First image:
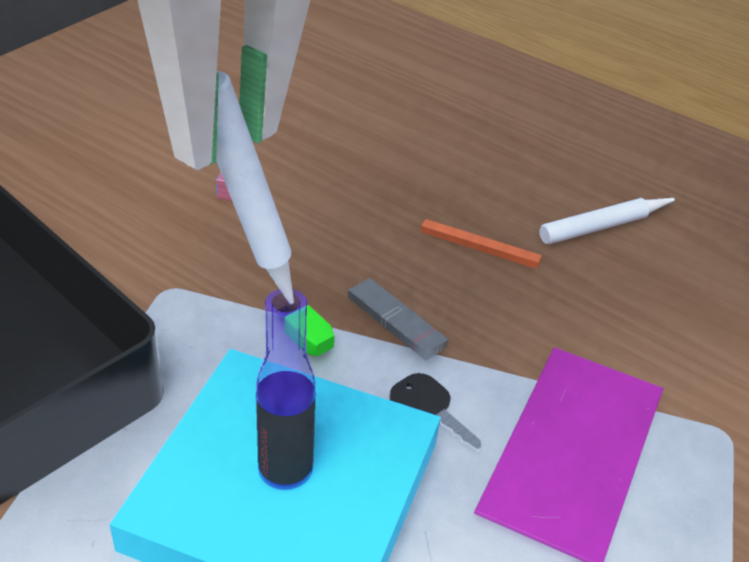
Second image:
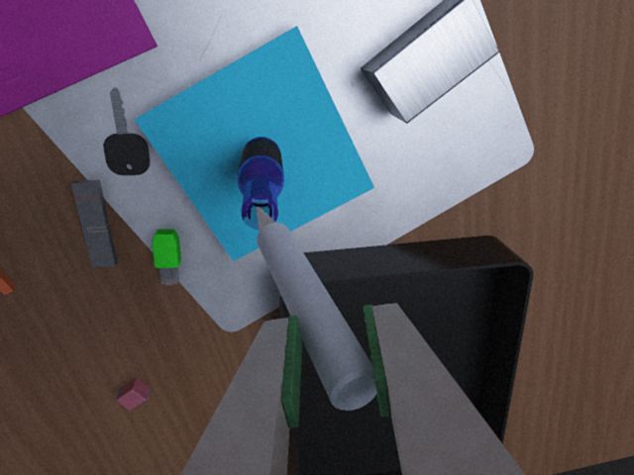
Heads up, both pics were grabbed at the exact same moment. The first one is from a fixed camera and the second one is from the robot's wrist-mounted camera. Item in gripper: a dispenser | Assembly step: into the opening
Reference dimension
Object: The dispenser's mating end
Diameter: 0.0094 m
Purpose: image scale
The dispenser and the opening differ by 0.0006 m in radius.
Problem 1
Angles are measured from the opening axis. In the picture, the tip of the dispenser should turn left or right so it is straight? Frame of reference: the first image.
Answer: left
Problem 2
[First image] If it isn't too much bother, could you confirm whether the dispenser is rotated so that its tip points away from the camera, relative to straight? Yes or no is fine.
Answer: Yes
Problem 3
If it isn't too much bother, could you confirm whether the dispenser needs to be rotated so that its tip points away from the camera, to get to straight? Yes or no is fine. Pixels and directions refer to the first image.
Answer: No
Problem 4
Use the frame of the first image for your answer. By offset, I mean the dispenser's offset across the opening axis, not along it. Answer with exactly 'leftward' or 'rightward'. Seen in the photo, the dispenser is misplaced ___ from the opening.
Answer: rightward
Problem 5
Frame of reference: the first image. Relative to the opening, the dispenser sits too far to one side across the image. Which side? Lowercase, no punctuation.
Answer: right
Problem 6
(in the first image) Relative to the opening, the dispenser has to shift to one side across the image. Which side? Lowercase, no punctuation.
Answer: left
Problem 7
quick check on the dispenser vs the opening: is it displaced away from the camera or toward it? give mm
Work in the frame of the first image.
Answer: toward the camera, 1.5 mm
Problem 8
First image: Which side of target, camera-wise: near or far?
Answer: Near.
